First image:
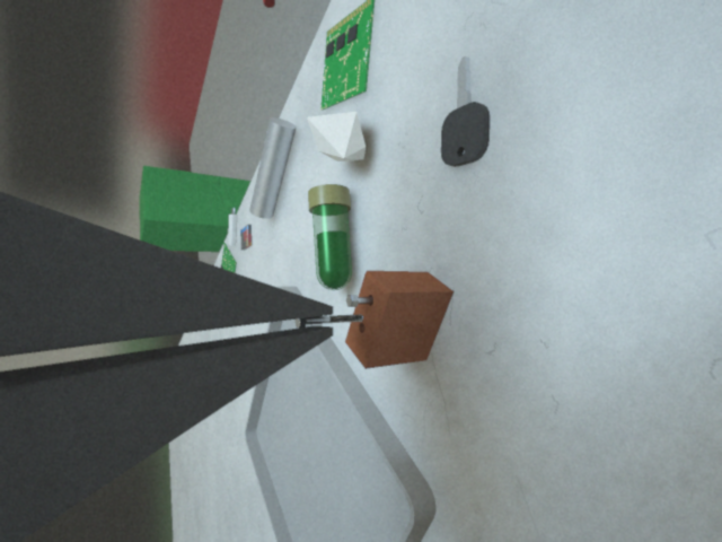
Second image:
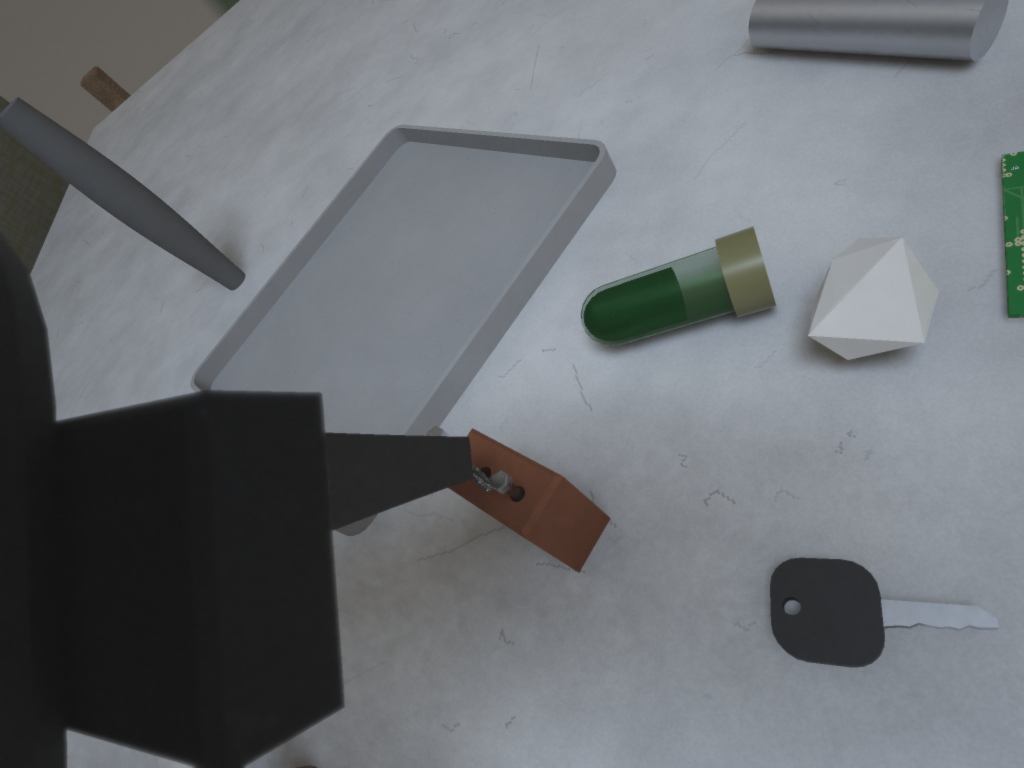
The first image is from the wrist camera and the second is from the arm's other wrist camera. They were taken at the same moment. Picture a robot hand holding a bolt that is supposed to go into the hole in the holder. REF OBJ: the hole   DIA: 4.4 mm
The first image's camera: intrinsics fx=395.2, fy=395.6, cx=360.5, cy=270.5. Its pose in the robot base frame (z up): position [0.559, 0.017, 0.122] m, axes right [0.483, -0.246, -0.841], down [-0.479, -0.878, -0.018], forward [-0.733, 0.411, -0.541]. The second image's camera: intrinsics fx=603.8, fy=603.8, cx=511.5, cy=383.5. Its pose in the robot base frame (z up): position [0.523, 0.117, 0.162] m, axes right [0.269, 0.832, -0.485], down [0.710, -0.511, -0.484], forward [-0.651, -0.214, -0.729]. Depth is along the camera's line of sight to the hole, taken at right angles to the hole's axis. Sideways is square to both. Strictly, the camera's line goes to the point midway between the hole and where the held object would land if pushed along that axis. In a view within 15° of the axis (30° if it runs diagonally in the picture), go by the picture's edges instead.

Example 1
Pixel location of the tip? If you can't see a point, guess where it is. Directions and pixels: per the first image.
(361, 317)

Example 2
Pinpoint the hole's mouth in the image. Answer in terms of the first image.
(361, 327)

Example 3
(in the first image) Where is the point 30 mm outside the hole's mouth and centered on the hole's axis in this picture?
(292, 332)

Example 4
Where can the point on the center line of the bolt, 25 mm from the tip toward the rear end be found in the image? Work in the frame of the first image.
(300, 320)

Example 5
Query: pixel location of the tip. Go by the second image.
(489, 486)

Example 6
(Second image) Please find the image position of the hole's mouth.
(484, 474)

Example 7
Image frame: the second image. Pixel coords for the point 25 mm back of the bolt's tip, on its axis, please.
(435, 437)

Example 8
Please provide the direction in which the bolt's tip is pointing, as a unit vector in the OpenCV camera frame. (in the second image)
[0.47, 0.57, 0.67]

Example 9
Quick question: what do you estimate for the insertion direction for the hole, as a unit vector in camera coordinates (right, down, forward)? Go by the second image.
[0.48, 0.48, 0.73]

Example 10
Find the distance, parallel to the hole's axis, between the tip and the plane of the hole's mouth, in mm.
3.3 mm

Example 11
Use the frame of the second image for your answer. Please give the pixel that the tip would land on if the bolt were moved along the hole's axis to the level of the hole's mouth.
(495, 491)

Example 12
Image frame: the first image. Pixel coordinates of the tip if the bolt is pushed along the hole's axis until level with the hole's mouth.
(368, 317)

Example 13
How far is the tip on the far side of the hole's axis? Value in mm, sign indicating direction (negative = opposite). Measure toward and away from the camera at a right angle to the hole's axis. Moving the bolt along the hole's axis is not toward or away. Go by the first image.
-5.5

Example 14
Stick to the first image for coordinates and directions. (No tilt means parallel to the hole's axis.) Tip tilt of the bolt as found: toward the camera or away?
As found, the tip is tilted 6.0° toward the camera.

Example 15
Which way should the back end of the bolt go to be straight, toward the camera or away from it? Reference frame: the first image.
Toward the camera, by 6.0°.
